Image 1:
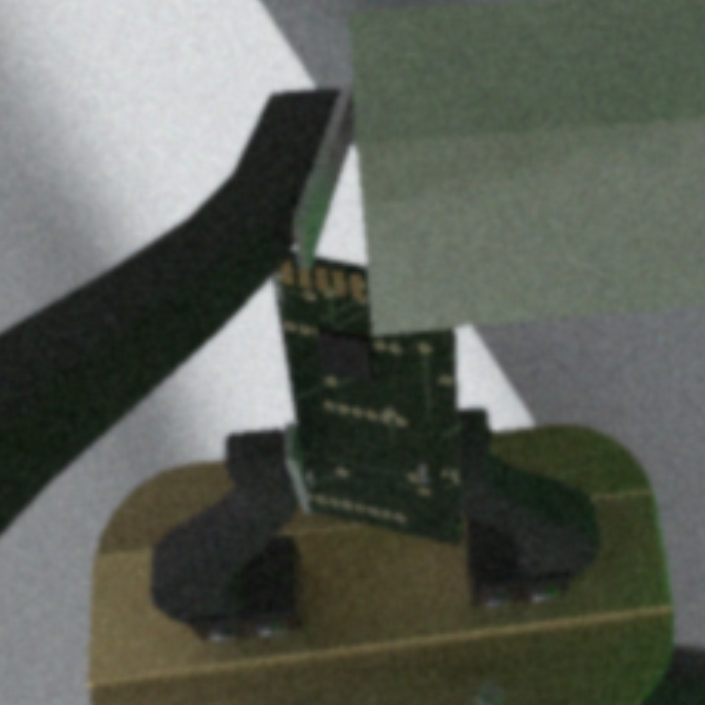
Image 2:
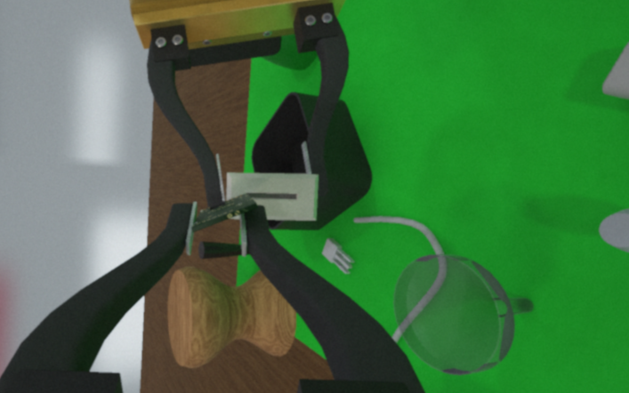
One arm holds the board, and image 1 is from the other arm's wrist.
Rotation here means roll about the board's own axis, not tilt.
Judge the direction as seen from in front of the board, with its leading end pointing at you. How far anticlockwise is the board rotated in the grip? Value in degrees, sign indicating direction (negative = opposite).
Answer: -22

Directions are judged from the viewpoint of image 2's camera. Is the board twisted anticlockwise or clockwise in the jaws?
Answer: Anticlockwise

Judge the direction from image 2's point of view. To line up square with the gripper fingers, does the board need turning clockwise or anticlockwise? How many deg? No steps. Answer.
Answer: Clockwise, 22°
